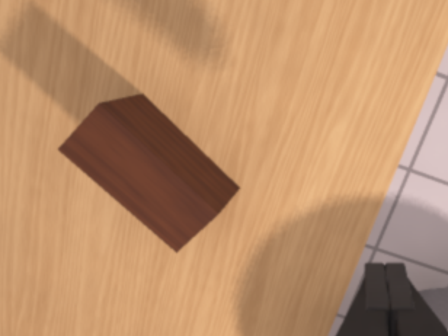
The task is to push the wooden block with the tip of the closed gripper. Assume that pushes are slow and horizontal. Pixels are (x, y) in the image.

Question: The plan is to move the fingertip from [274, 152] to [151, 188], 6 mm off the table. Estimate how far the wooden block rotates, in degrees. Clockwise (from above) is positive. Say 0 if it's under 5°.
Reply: 68

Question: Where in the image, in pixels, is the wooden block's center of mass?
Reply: [159, 170]

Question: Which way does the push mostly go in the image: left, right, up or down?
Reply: left
